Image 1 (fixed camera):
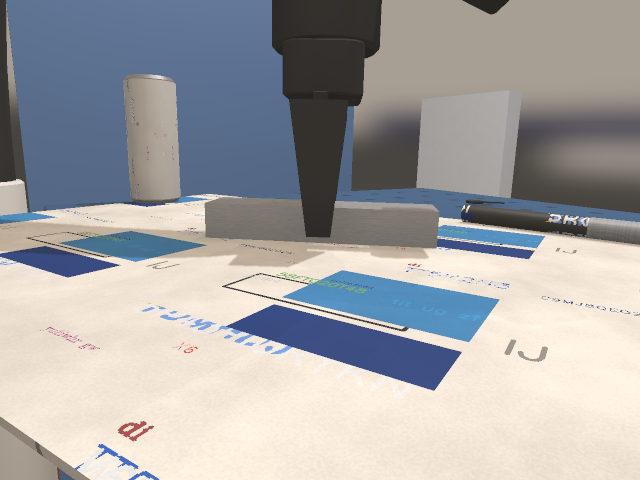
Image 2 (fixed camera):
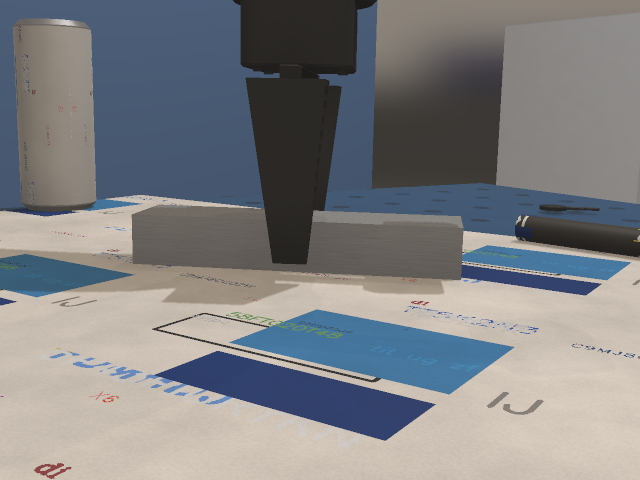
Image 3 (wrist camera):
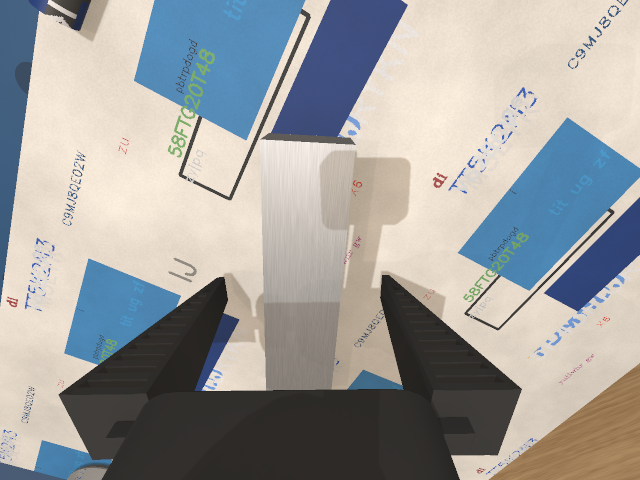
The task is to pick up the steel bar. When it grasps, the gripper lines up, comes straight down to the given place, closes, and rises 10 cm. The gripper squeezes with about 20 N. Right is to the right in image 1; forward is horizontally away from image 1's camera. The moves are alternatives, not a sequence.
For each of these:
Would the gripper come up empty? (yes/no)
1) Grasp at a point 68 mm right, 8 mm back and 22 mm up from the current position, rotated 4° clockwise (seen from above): yes
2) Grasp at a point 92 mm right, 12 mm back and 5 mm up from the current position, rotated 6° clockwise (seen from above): yes
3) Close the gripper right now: no
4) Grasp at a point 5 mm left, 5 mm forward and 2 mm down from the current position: no
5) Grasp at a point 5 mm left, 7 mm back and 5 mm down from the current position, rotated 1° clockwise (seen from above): no
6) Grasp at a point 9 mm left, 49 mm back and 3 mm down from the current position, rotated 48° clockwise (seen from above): yes
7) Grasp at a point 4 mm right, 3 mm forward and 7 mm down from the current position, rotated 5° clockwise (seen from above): no
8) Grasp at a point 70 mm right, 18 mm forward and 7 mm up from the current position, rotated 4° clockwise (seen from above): yes
